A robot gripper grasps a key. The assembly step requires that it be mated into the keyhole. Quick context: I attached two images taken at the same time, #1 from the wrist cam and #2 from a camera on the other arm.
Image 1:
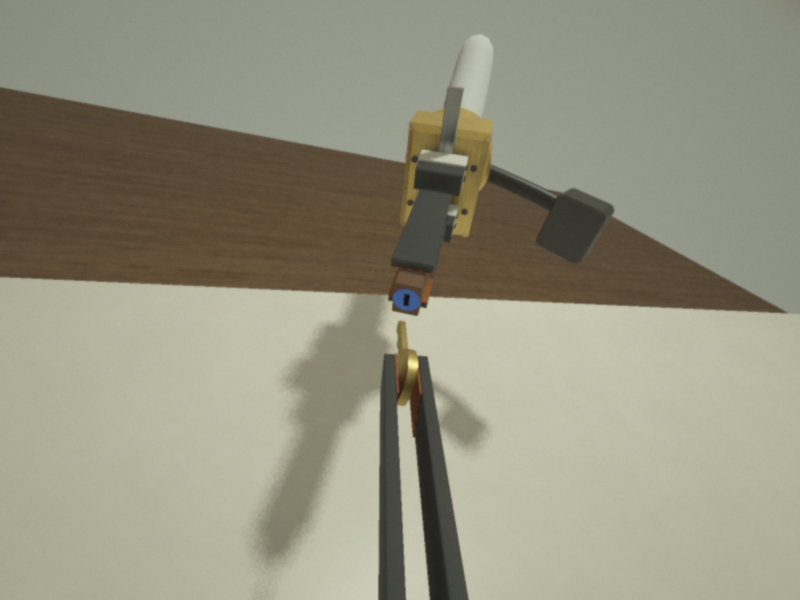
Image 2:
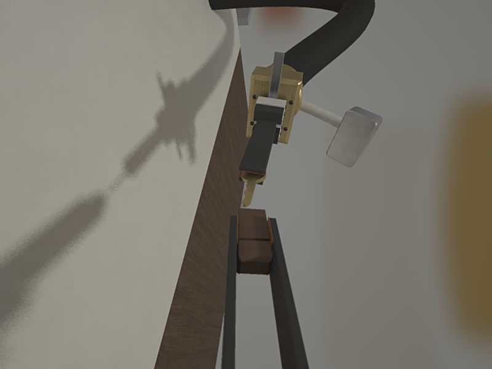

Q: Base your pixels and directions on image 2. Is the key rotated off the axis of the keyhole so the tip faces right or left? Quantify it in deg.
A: 14° left

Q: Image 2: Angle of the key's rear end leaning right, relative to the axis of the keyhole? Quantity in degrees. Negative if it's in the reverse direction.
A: +14

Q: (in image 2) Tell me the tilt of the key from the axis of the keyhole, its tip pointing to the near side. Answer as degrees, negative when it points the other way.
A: -12

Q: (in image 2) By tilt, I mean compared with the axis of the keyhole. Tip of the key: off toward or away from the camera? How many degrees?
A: Away, 12°

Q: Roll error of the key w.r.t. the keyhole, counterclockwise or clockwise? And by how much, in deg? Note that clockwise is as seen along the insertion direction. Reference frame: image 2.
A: 12° clockwise

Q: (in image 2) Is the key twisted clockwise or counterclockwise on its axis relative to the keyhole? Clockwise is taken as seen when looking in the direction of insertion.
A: Clockwise

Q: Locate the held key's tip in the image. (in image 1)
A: [400, 323]

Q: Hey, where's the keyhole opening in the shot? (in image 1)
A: [406, 300]

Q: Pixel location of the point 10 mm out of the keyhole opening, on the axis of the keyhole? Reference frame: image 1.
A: [402, 313]

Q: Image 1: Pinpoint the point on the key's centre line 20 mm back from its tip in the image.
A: [402, 349]

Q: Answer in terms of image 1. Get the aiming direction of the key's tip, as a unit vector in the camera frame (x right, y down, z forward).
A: [-0.03, -0.49, 0.87]

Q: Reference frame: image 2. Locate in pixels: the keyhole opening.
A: [250, 216]

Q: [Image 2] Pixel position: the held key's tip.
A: [244, 205]

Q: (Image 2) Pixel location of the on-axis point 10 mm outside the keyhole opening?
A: [250, 208]

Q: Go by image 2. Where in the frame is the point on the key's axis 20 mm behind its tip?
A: [249, 187]

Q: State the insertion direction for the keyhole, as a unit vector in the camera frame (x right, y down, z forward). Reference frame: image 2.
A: [0.02, 0.49, -0.87]

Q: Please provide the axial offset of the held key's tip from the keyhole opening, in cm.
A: 1.27

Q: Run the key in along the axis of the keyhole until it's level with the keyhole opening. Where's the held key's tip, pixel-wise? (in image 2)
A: [244, 216]

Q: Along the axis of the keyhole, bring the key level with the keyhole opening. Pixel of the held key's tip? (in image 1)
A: [405, 306]

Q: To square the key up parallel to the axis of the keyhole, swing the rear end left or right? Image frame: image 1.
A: Left

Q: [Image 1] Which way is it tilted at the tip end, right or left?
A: left

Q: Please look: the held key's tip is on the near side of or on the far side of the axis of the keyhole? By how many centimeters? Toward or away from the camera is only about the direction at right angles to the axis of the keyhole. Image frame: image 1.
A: 0.40 cm to the far side

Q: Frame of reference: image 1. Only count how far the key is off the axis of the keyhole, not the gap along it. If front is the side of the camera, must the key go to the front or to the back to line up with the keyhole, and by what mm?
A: To the front, 4.0 mm.
